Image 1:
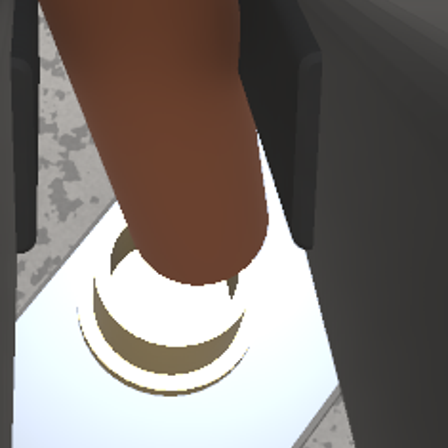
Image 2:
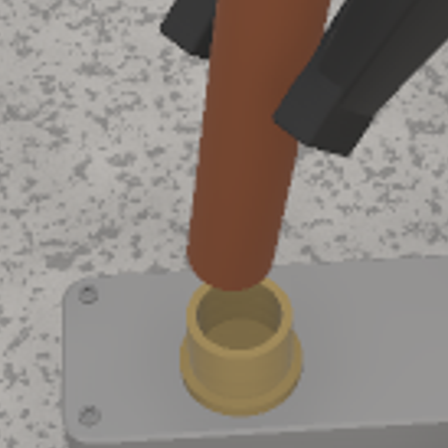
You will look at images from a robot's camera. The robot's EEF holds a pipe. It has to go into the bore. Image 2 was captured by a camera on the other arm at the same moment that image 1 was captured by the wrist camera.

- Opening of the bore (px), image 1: [174, 267]
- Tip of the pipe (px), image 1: [198, 219]
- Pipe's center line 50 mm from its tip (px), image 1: [145, 17]
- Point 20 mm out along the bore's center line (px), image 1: [185, 210]
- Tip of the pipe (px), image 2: [230, 252]
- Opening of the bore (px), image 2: [239, 314]
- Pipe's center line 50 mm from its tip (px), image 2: [259, 82]
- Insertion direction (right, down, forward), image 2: [0.02, 0.54, 0.84]
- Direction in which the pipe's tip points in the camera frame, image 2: [-0.10, 0.44, 0.89]
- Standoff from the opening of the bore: 17.2 mm
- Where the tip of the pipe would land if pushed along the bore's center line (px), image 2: [232, 308]
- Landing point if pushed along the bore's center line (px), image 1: [188, 267]
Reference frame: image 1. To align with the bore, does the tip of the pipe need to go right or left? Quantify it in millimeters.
Left, 1.7 mm
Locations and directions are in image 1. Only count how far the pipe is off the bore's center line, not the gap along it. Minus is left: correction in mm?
-1.7 mm
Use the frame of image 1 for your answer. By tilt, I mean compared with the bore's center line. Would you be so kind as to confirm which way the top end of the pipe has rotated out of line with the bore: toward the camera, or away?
Toward
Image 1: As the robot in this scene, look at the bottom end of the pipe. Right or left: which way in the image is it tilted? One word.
right
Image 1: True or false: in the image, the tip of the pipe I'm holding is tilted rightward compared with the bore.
True
